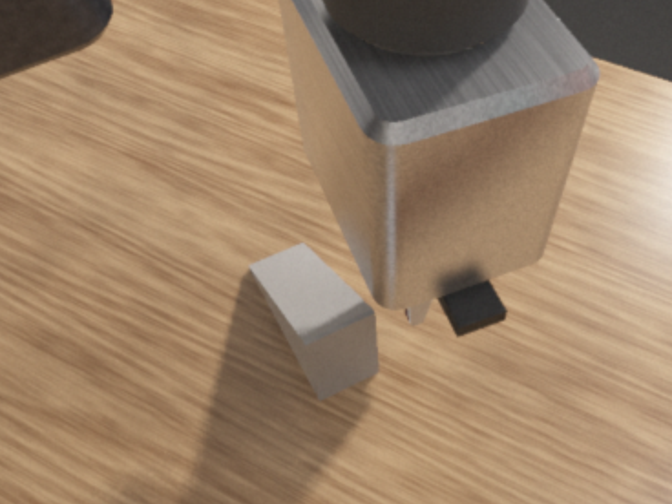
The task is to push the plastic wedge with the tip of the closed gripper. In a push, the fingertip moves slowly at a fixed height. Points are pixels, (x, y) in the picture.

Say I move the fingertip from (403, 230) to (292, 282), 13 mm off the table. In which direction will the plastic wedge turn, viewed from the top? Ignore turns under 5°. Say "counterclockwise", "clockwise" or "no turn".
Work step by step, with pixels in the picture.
In the picture, it goes mostly left.
The center of mass is at (318, 318).
The push's line passes above the center of mass.
Pushing left, above the center of mass, turns it counterclockwise.
Answer: counterclockwise
